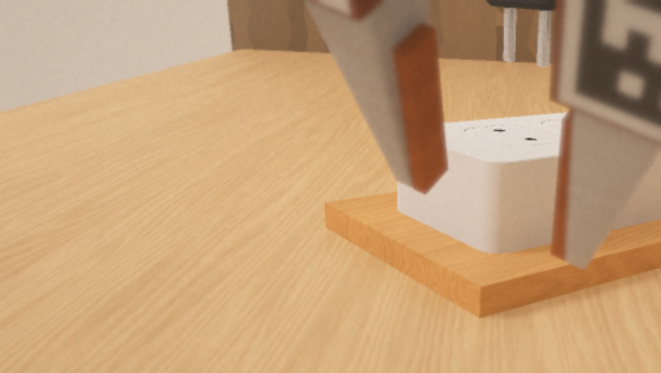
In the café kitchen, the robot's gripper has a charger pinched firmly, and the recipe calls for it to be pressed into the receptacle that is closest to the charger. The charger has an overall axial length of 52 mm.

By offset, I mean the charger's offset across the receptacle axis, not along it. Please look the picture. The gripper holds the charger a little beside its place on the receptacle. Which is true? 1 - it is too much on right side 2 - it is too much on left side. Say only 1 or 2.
1

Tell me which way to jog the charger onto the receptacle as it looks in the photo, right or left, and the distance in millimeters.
Left, 2.7 millimeters

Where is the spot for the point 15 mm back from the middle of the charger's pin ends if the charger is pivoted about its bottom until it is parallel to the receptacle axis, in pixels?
x=528, y=19

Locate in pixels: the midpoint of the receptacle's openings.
x=514, y=134

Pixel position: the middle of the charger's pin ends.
x=525, y=63

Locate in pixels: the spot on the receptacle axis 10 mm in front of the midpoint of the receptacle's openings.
x=516, y=107

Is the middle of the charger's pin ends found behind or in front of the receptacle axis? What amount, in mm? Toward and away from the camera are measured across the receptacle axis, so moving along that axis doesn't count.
Hard to tell from this view: somewhere between 1.0 mm behind and 12.0 mm behind. I'd look again from closer, or from another side.

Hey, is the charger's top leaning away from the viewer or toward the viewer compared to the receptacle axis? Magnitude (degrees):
toward, 1 degree

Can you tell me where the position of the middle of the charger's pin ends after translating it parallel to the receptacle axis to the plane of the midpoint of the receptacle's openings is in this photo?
x=521, y=133

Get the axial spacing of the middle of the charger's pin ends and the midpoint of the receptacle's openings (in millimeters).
25.5 mm

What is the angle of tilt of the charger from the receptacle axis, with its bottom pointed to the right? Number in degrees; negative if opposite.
2
